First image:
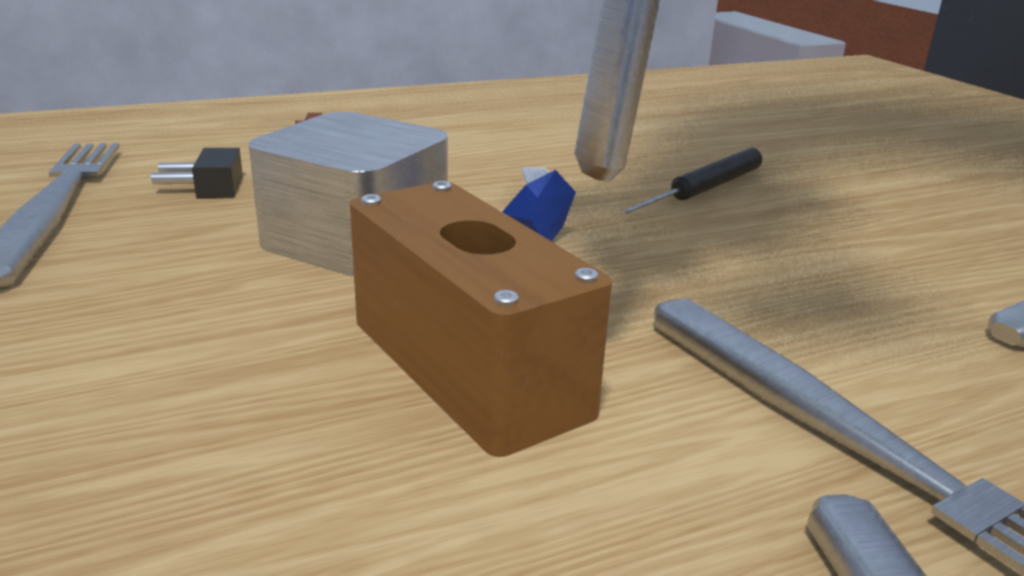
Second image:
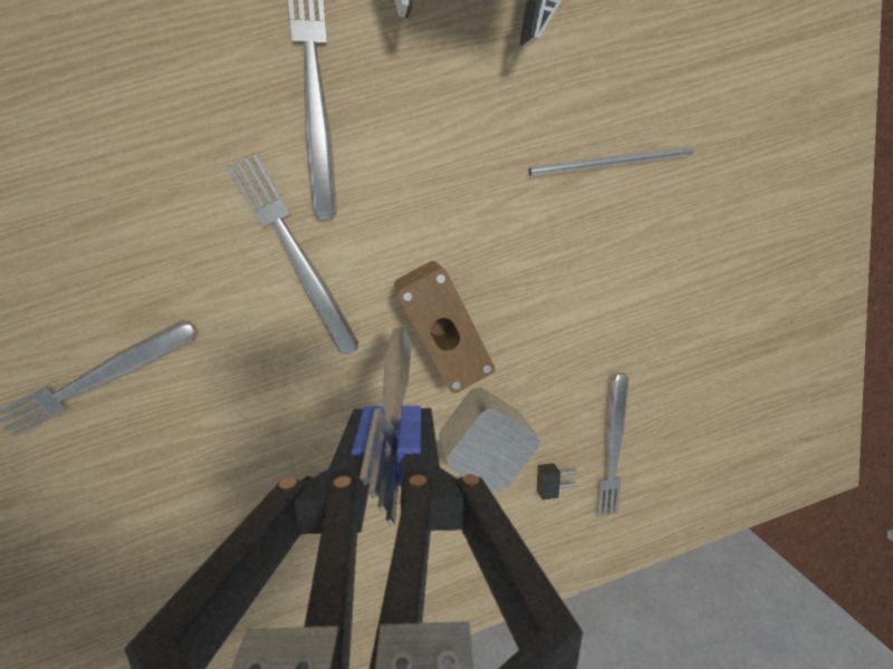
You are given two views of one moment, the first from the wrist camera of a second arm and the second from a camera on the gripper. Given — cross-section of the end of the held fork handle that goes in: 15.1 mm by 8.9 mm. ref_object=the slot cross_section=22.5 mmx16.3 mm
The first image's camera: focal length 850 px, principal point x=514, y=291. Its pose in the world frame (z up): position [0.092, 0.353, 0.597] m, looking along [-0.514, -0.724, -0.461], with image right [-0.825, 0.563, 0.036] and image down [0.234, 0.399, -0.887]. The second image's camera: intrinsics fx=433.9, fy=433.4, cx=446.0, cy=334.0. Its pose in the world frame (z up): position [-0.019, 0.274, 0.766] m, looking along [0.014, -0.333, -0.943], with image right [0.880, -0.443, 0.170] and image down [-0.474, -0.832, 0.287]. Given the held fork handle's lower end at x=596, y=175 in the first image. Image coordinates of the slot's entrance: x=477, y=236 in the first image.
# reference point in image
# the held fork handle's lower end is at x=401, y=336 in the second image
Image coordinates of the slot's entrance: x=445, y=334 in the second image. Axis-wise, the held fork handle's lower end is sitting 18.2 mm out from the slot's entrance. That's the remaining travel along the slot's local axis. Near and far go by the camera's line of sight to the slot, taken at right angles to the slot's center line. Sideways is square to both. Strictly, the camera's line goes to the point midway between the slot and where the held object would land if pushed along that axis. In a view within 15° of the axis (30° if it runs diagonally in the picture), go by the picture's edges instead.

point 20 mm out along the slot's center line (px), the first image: x=478, y=162
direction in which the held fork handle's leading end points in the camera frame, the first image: [-0.15, 0.91, 0.39]
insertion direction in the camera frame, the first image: [-0.04, 0.89, 0.46]
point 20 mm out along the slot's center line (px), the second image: x=451, y=344
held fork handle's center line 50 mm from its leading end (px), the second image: x=396, y=373
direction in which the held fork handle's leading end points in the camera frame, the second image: [-0.05, -0.34, 0.94]
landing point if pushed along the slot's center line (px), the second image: x=399, y=328
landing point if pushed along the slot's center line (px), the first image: x=590, y=243

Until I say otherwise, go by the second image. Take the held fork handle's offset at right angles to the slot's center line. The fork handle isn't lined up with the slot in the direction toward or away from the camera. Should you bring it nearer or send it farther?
Farther

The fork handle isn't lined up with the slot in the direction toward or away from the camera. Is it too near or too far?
Too near

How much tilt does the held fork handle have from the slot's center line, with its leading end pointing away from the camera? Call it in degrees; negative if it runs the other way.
-0.3

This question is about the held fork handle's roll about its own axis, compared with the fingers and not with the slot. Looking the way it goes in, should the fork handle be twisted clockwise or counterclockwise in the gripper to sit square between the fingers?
It should be twisted clockwise in the gripper.

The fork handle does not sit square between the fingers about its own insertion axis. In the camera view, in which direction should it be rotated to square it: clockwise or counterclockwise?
Clockwise
